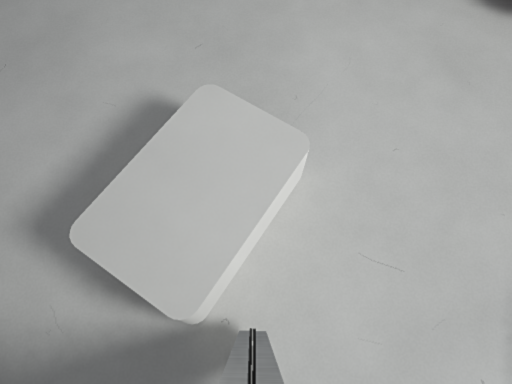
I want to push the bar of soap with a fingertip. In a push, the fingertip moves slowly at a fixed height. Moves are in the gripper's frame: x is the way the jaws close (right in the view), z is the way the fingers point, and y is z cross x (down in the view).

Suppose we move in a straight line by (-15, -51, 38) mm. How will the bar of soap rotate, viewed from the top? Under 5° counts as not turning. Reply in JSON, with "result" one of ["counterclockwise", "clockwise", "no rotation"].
{"result": "counterclockwise"}

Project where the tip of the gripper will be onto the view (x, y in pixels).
(218, 172)

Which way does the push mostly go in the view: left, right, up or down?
up

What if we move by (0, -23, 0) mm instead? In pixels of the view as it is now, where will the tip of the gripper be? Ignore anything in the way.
(253, 280)

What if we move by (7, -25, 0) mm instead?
(277, 274)

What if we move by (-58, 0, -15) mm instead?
(55, 371)
